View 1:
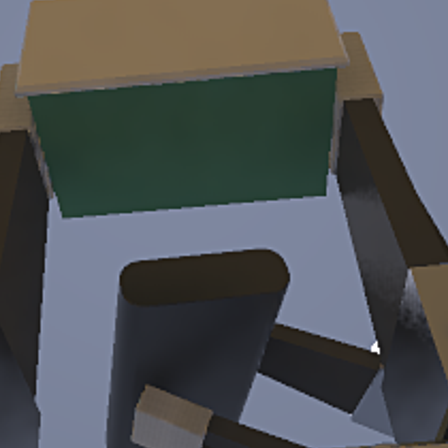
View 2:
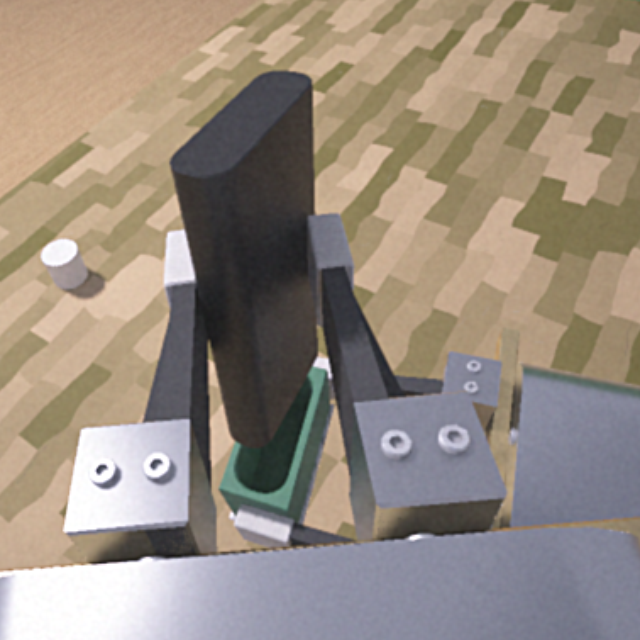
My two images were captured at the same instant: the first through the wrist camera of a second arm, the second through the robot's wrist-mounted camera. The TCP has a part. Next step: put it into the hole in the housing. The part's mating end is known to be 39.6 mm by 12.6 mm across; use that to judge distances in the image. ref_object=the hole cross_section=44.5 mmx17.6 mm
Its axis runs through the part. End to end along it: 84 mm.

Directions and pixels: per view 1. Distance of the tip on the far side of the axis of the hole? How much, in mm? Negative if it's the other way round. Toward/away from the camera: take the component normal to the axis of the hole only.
-3.9
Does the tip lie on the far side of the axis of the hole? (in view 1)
no
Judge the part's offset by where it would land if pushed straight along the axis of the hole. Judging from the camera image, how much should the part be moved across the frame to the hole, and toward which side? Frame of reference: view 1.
1.2 mm toward the left
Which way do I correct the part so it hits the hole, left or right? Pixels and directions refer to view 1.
left
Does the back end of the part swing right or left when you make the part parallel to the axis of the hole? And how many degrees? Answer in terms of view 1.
right, 10 degrees
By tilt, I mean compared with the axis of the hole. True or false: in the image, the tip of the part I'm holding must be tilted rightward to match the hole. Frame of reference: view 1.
False
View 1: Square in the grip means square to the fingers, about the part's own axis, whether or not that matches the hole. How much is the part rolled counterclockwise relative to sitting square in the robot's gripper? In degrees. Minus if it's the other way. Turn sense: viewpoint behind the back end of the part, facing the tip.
-32
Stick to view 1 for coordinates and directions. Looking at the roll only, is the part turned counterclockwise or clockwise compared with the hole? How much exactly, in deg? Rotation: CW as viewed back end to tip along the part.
clockwise, 9 degrees
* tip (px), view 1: [206, 276]
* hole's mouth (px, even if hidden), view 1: [190, 165]
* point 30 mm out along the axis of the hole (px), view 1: [198, 255]
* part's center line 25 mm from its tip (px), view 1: [193, 333]
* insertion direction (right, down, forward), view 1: [-0.09, -0.73, -0.68]
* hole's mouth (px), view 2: [275, 426]
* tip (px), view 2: [275, 389]
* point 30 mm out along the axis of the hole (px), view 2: [264, 386]
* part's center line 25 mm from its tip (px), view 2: [269, 331]
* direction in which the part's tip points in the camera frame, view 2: [0.12, 0.71, 0.70]
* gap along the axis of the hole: 32.5 mm
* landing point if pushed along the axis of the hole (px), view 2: [285, 432]
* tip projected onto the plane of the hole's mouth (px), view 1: [197, 178]
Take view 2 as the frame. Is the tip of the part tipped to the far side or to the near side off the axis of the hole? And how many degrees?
near side, 10 degrees
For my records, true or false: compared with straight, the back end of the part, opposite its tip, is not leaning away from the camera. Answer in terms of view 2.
False
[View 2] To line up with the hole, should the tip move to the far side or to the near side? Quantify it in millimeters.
far side, 3.0 mm
